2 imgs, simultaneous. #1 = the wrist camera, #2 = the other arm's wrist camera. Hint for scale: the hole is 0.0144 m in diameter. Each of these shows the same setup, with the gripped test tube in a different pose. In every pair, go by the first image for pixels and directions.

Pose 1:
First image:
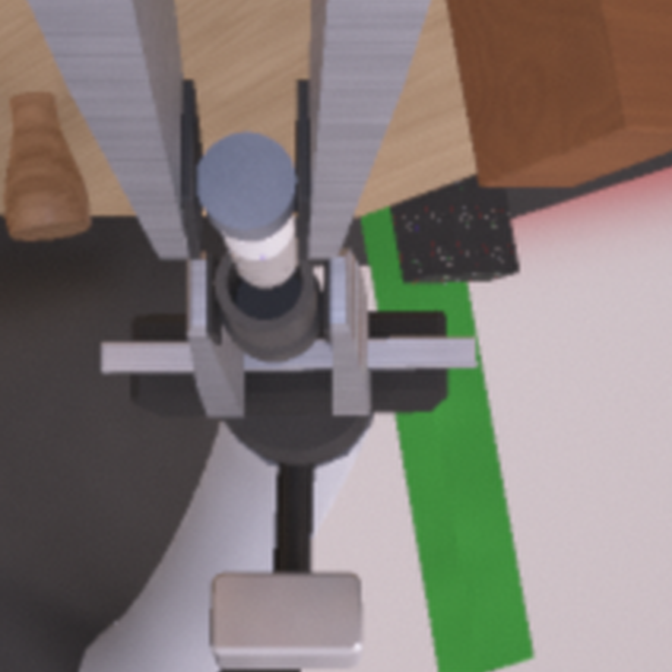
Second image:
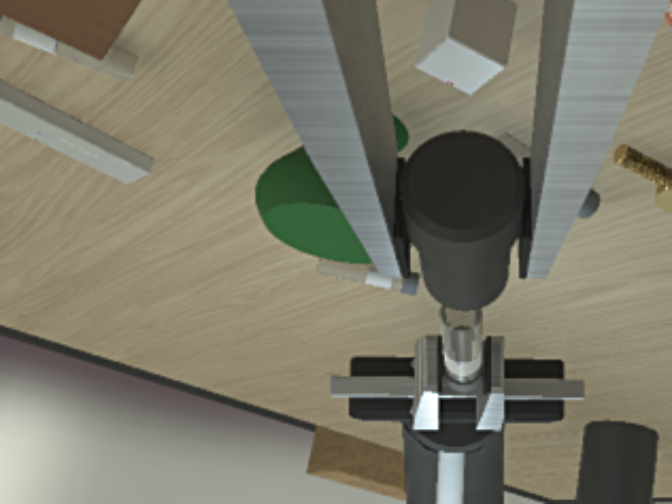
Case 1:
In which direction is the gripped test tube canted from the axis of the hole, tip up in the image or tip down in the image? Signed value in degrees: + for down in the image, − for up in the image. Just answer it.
0
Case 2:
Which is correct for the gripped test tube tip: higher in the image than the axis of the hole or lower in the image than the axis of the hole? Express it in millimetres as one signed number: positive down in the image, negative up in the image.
0.0
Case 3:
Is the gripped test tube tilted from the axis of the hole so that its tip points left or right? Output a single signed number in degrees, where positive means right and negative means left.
0
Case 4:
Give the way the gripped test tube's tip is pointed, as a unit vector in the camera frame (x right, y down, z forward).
[0.02, 0.14, 0.99]
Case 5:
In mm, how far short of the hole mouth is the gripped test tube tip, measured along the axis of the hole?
27.0 mm

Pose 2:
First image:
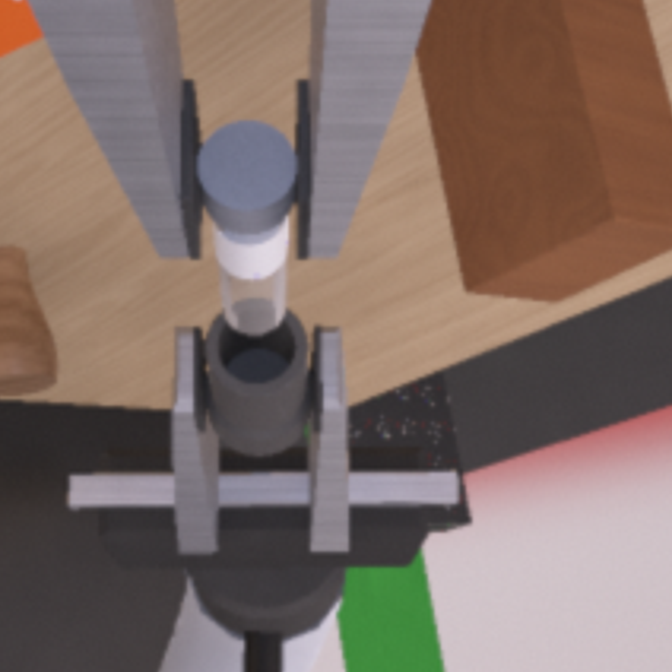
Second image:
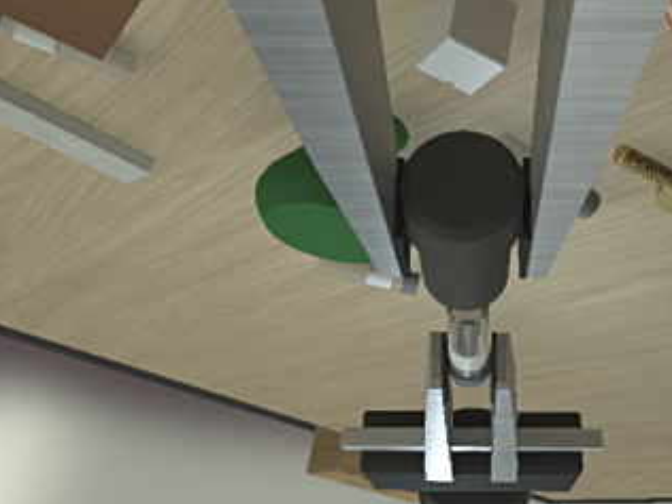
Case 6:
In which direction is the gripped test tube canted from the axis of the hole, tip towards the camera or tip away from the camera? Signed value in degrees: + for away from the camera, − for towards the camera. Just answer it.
0
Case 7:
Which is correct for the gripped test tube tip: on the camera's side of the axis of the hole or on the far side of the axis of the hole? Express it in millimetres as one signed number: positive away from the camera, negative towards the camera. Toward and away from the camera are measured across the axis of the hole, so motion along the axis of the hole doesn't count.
0.0
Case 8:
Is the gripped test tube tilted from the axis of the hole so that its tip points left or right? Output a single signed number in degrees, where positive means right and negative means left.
0
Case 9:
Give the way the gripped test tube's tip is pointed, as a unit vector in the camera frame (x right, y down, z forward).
[-0.02, 0.33, 0.94]
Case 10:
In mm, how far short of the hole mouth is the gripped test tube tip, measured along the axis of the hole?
22.3 mm
